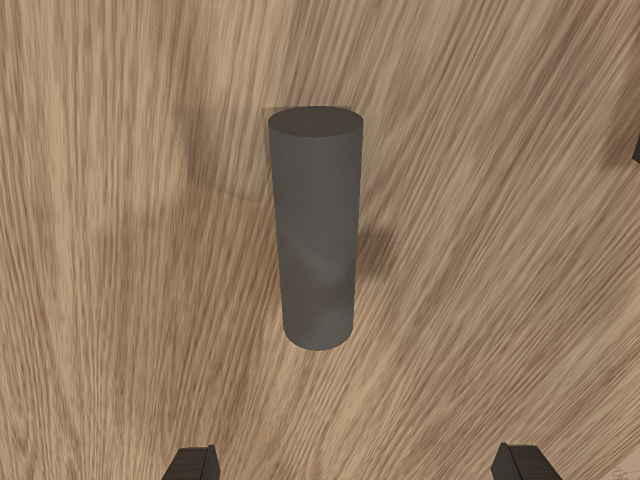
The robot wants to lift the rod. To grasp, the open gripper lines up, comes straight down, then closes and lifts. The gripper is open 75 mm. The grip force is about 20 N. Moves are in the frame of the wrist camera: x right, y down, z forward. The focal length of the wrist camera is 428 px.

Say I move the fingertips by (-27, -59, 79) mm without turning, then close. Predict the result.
It's held firmly, and lifts cleanly.

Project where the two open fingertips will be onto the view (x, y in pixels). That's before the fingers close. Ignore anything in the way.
(198, 240) and (363, 239)
